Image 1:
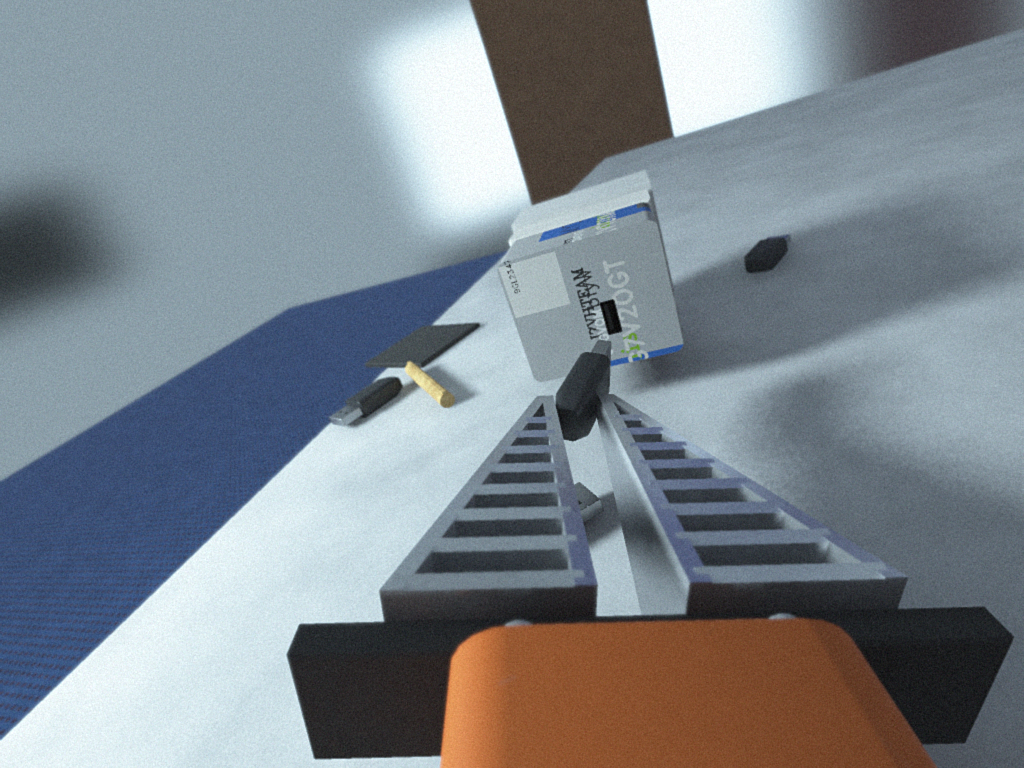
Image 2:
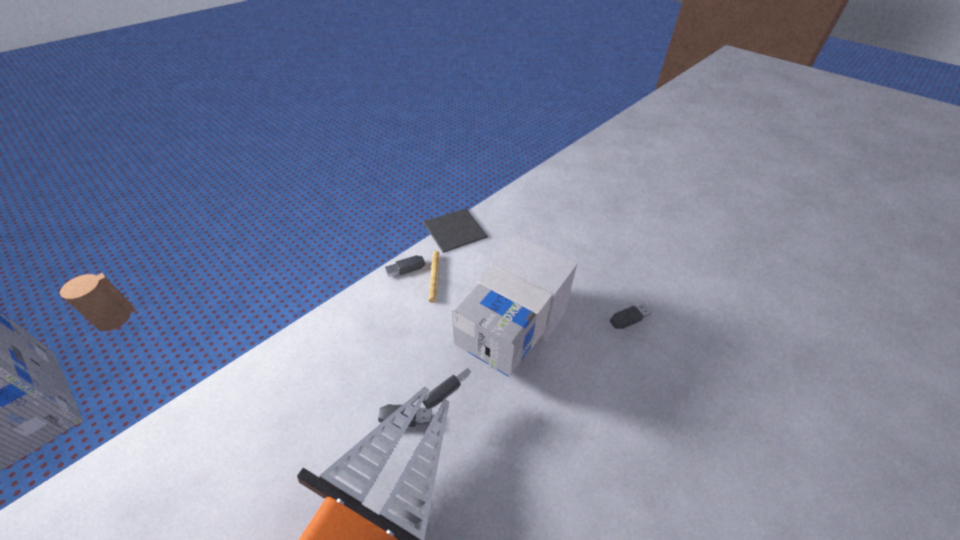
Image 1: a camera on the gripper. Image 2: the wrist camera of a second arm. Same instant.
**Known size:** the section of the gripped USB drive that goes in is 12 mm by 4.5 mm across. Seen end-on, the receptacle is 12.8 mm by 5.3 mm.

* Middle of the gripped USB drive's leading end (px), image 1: x=604, y=356
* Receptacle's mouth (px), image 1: x=611, y=317
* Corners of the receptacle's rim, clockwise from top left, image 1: x=599, y=302, x=614, y=298, x=622, y=331, x=608, y=335
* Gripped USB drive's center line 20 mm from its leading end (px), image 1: x=587, y=387
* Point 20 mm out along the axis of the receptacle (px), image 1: x=611, y=339
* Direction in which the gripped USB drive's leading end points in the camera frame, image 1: [0.37, -0.48, 0.79]
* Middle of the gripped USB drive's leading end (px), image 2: x=468, y=372
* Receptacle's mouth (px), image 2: x=487, y=351
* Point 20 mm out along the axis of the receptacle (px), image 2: x=472, y=370
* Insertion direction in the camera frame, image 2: [0.57, -0.60, 0.57]
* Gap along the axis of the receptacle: 21 mm
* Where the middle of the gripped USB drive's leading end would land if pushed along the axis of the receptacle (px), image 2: x=483, y=352
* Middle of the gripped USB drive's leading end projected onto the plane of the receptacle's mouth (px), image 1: x=604, y=332
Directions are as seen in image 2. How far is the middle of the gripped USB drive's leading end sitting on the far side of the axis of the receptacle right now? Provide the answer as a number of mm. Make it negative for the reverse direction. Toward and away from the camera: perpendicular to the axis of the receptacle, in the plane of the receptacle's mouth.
+6
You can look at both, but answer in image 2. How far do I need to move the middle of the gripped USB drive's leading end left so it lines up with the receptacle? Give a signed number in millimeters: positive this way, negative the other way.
-2
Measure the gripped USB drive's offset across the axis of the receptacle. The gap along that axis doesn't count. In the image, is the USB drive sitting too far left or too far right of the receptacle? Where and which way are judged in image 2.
Left
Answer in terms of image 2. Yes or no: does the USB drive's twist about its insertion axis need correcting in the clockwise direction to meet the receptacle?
No
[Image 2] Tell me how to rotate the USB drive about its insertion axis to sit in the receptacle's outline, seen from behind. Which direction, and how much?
Counterclockwise, 16.9 degrees
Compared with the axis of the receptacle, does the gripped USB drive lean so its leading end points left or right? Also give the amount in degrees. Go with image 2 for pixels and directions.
13.5° right
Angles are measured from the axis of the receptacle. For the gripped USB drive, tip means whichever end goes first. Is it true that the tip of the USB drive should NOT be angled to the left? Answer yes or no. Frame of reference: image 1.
no
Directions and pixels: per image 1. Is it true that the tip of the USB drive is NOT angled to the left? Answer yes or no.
yes
